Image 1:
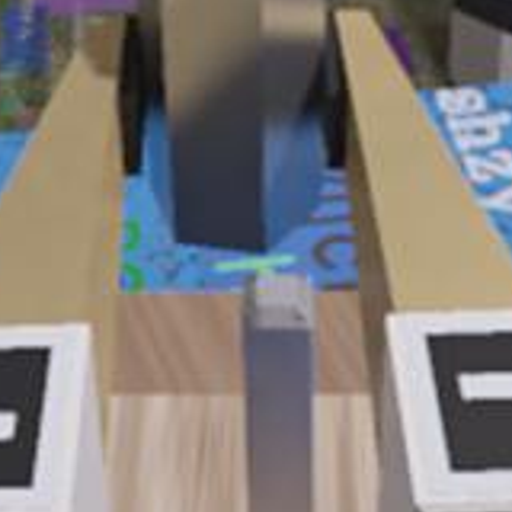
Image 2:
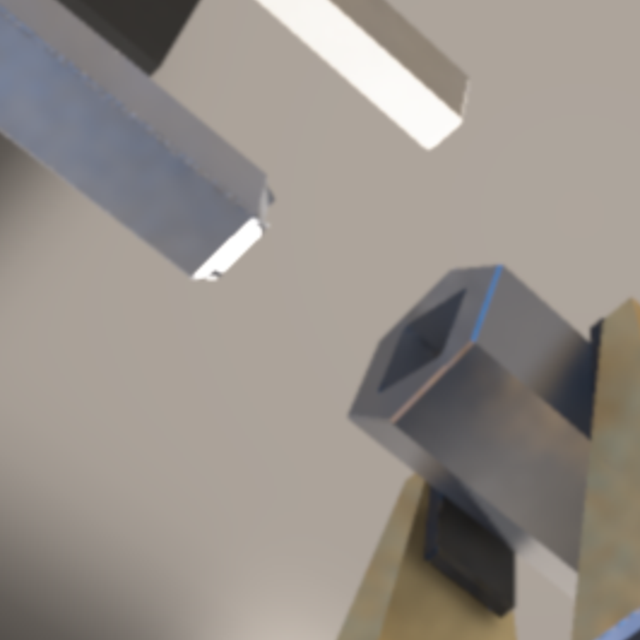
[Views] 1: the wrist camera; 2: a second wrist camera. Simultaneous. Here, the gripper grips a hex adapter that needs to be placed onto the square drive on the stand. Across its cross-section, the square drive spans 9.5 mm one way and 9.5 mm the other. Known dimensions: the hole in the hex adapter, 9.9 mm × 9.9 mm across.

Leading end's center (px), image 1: (235, 197)
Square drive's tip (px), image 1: (277, 289)
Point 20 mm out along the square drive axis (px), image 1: (274, 170)
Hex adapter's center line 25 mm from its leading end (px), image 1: (230, 30)
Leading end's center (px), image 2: (422, 340)
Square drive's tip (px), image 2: (245, 238)
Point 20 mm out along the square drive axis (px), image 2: (399, 360)
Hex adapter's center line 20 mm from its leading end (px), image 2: (563, 459)
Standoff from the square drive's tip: 18.6 mm
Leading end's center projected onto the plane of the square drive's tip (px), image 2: (276, 221)
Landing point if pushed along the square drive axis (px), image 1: (239, 309)
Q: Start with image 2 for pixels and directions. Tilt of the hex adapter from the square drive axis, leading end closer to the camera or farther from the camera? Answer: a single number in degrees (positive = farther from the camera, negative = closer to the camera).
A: +1
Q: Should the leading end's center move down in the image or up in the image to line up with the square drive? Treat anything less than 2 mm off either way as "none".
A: Down
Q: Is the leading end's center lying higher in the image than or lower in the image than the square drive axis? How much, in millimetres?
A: Higher, 3.0 mm
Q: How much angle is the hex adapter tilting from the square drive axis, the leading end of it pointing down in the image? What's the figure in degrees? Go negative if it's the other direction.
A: -1
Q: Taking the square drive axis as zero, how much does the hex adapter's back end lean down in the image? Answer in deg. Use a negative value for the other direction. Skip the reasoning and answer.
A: +1
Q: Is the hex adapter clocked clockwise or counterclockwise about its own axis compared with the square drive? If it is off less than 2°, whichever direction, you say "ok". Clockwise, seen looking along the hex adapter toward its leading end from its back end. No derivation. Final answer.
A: Counterclockwise
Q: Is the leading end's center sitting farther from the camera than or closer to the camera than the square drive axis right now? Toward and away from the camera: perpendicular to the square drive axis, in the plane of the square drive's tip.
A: Closer
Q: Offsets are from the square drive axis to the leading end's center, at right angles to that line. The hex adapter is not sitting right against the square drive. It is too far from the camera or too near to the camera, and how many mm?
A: Too near to the camera, by 5.3 mm.
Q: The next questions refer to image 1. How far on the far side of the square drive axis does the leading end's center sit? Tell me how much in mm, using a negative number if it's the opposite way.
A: -3.3
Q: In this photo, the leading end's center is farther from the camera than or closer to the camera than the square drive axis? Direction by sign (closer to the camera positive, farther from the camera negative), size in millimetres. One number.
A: +3.3
